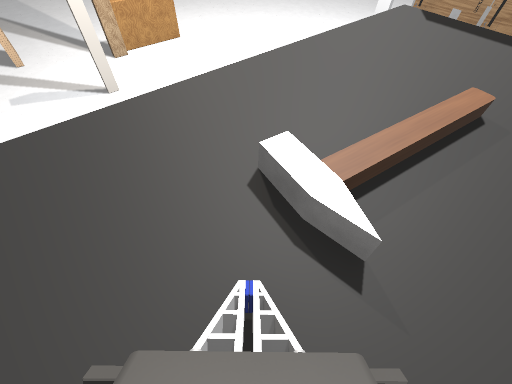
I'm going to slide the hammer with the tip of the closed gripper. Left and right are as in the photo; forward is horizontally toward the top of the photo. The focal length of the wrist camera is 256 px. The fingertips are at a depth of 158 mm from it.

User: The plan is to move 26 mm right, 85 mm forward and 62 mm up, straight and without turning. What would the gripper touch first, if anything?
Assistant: Nothing
